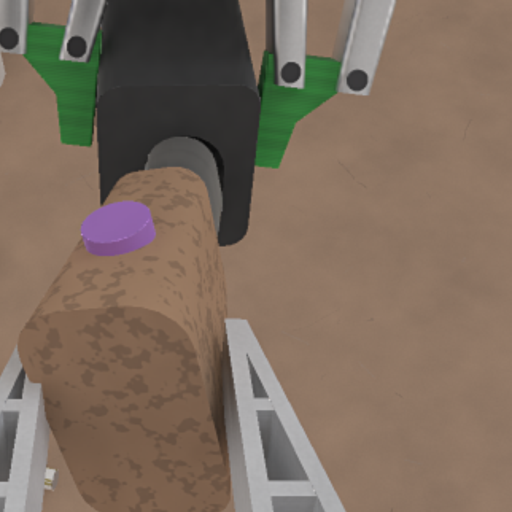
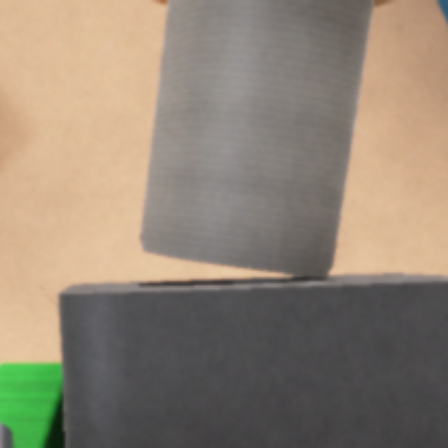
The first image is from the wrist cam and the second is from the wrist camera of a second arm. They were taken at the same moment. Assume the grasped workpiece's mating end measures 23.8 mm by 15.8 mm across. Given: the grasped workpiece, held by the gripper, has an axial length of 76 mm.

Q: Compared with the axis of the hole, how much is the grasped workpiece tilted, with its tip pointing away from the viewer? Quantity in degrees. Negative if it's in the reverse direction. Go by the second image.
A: +1
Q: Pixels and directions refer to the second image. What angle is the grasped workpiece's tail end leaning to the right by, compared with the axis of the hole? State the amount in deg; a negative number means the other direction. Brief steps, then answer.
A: Tip at (231, 264)
20 mm back along its center line: (261, 41)
If it were straight, that would be at (225, 40)
The difference has a component of 36.1 px to the right
At about 11.01 px/mm, that's 36.1 / 11.01 = 3.3 mm
Its tail end leans asin(3.3 / 20) = 9° that way, so its tip points to the left
So: +9
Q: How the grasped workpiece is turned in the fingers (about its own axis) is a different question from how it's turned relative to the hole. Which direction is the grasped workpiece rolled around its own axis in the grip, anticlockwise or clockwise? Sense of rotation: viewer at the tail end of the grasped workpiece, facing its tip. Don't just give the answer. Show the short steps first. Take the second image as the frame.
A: Across its tip, its midline runs from (155, 254) to (305, 273)
Square in the fingers, that would run from (152, 253) to (310, 274)
So it's rolled about 13° anticlockwise
So: anticlockwise
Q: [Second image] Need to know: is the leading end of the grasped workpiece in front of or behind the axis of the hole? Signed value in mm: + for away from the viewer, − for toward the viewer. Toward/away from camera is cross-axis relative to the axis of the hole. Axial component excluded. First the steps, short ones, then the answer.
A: The second image: tip at (231, 264), hole at (232, 281)
The first image: tip at (185, 182), hole at (183, 187)
Let g be the gap along the axis, d the offset away from the second image's camera, and s the offset to the right in the second image
s ≈ -0.1 mm
In the second image it looks 1.6 mm out along the axis: 1.0 g + 0.02 d = 1.6
In the first image it looks -1.1 mm out along the axis: 0.55 g + 0.82 d - 0.15 s = -1.1
Solving: g = 1.6 mm, d = -2.5 mm
So: -2.5
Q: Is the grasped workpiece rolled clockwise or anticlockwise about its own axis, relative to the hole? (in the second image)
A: anticlockwise
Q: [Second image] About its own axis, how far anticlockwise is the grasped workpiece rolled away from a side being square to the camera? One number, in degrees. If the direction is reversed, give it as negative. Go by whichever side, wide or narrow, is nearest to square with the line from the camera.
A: +19
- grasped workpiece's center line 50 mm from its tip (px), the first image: (153, 324)
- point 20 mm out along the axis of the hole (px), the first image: (187, 239)
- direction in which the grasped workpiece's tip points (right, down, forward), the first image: [0.17, -0.70, 0.70]
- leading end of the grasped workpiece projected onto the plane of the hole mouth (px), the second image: (232, 282)
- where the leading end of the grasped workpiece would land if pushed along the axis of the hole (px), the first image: (185, 178)
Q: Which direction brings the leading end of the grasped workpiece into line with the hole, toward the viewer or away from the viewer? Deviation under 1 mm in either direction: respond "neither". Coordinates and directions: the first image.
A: away
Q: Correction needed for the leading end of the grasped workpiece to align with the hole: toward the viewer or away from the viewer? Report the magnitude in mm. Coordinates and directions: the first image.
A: away, 2.4 mm
